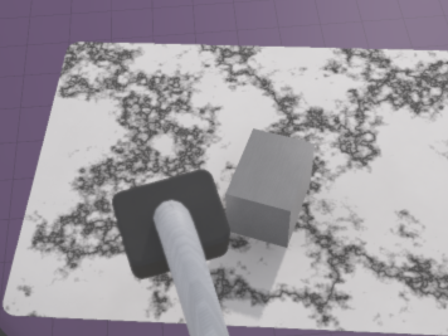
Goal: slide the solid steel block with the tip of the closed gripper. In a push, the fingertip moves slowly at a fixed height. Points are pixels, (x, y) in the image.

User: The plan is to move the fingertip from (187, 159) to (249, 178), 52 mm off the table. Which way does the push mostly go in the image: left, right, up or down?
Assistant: right

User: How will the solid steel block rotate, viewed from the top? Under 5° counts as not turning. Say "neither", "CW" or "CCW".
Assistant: CCW
